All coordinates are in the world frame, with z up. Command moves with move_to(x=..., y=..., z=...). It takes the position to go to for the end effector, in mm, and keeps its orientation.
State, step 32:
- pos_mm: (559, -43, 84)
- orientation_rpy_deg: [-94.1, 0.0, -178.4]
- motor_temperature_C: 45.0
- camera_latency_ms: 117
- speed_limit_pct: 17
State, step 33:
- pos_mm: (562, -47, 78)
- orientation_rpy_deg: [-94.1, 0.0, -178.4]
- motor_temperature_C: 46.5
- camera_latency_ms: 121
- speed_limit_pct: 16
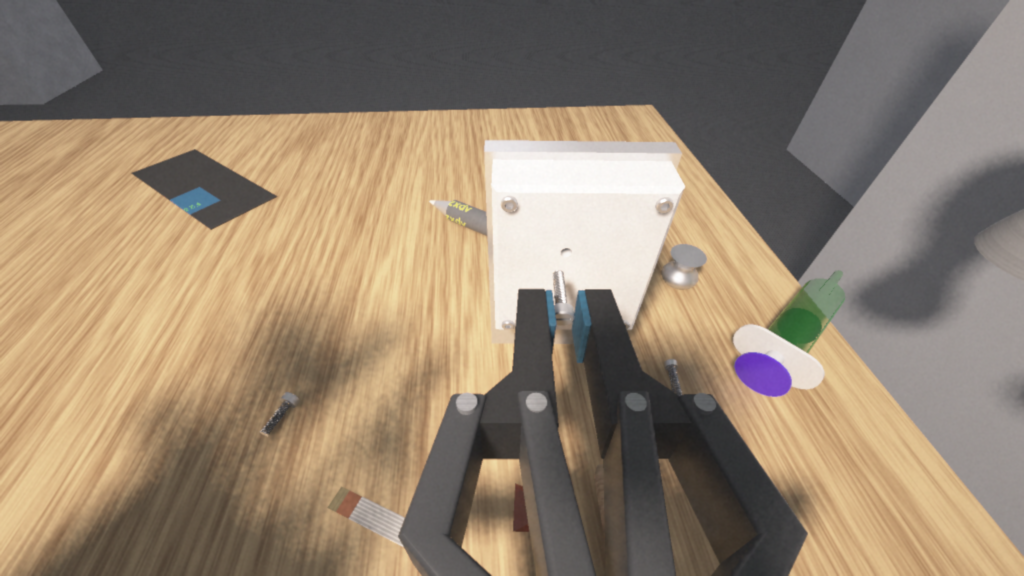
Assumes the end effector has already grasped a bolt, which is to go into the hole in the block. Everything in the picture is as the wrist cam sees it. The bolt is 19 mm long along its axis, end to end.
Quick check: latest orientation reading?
[-94.1, 0.0, -178.4]
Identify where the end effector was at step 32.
(559, -43, 84)
